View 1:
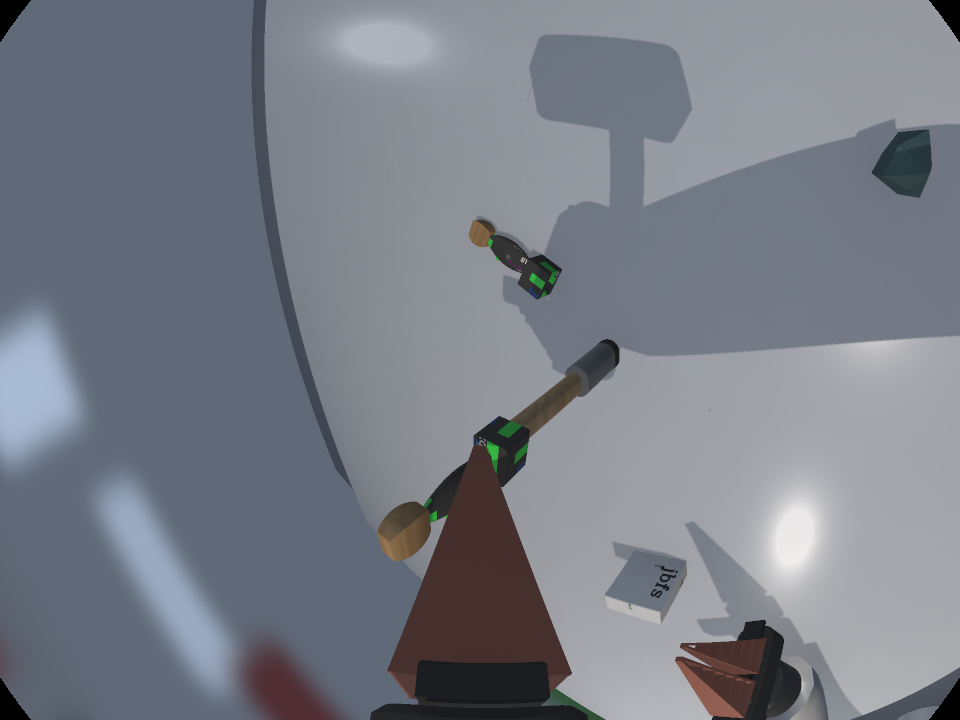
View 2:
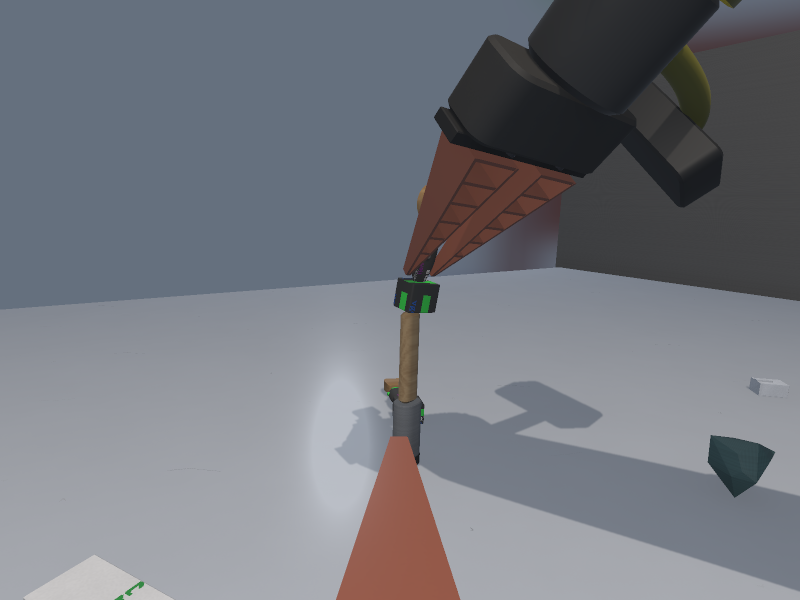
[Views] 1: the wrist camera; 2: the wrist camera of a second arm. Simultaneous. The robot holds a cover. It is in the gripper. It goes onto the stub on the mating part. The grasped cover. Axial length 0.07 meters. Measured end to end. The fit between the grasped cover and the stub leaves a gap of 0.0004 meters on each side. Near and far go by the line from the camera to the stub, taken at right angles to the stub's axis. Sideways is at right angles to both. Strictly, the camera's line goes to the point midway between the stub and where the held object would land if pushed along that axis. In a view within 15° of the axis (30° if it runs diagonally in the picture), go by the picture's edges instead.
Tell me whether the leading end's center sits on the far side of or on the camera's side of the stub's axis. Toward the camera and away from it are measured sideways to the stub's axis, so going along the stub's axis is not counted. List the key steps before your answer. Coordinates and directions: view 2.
View 2: leading end at [414, 309], stub at [410, 311]
View 1: leading end at [512, 441], stub at [510, 436]
Let g be the gap along the axis, d the offset away from view 2's camera, and s the offset to the right in view 2
s ≈ 2.1 mm
In view 2 it looks 1.7 mm out along the axis: 0.98 g + 0.21 d = 1.7
In view 1 it looks 1.8 mm across the axis (down is positive): -1.0 d + 0.07 s = 1.8
Solving: g = 2.1 mm, d = -1.7 mm
Answer: camera's side

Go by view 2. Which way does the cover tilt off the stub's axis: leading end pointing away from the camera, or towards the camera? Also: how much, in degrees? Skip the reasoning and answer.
away, 1 degree

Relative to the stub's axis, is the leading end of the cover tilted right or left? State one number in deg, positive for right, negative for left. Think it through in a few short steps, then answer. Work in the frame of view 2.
Leading end at [414, 309]
20 mm back along its center line: [420, 275]
If it were straight, that would be at [415, 274]
The difference has a component of 5.0 px right
At about 1.75 px/mm, that's 5.0 / 1.75 = 2.9 mm
Its back end leans asin(2.9 / 20) = 8° that way, so its leading end points left
Answer: -8

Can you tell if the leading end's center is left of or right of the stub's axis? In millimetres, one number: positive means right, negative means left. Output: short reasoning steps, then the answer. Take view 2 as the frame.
Leading end at [414, 309], stub at [410, 311]
Gap along the axis ≈ 2.1 mm
Pushed straight on, it lands at [413, 312]
Its miss has a component of 3.6 px right
Scale that way ≈ 1.72 px/mm
Offset = 3.6 / 1.72 = 2.1 mm
Answer: 2.1

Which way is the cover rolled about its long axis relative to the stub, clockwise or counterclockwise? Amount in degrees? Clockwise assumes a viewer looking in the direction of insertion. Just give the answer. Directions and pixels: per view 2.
clockwise, 13 degrees
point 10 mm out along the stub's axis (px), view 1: [495, 449]
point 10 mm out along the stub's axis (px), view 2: [410, 295]
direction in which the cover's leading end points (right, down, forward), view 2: [-0.17, 0.96, 0.21]
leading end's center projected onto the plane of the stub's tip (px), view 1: [515, 438]

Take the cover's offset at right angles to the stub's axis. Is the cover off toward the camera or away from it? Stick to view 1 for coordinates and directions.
toward
